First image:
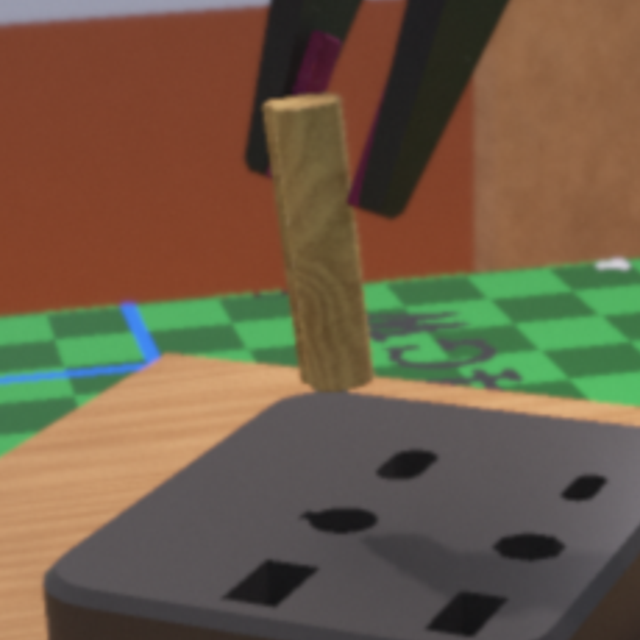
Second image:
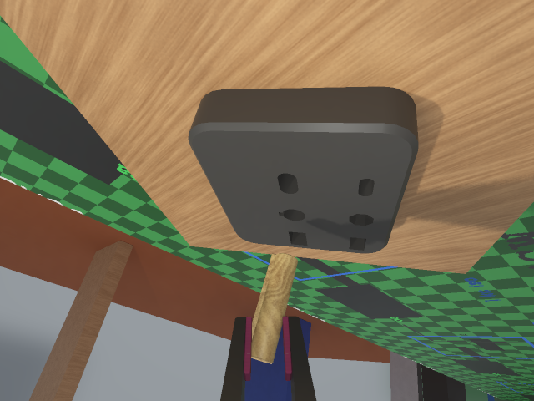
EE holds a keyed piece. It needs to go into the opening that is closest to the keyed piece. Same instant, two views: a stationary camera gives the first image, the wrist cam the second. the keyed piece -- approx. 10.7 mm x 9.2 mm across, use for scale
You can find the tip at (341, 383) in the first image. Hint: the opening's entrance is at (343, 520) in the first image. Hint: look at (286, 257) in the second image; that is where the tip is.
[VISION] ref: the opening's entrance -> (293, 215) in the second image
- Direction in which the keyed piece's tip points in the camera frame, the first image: [0.13, 0.91, 0.40]
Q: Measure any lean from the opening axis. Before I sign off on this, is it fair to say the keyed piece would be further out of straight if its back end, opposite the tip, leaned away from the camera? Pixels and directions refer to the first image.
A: Yes
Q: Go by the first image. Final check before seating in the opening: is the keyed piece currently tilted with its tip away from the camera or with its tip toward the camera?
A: It is tilted with its tip 3° toward the camera.
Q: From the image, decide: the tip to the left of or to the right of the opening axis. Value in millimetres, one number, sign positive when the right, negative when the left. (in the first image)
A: 0
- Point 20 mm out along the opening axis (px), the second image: (287, 258)
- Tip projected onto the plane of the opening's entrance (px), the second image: (293, 214)
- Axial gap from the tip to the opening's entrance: 20 mm
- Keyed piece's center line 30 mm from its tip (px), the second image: (266, 333)
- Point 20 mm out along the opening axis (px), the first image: (339, 387)
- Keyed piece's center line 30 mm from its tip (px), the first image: (314, 168)
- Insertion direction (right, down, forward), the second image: [0.18, -0.85, 0.50]
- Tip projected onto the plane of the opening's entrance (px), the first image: (345, 518)
